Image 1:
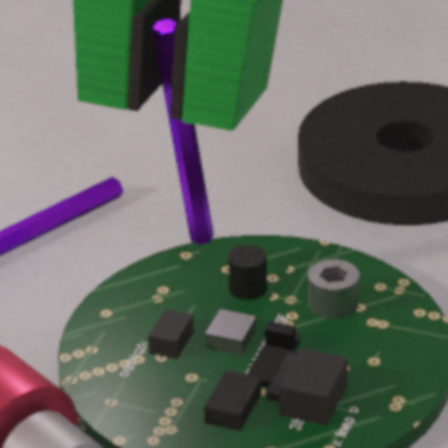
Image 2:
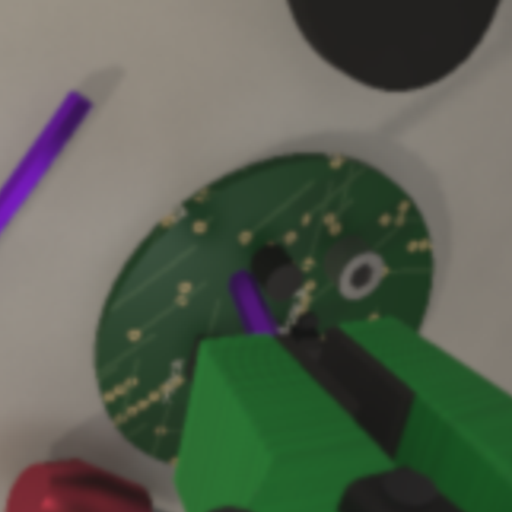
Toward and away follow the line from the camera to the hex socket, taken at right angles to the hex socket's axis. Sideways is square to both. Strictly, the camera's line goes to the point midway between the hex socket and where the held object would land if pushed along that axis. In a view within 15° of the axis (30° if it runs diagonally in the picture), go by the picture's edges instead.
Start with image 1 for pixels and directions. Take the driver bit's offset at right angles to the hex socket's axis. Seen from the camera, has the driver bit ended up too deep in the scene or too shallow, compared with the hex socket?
Too deep

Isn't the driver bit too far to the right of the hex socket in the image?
No

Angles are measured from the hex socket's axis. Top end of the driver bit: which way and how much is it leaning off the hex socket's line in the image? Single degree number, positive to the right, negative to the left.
-6°

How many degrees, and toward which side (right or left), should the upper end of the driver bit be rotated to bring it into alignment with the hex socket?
6° to the right

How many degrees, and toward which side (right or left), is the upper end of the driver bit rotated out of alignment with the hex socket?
6° to the left
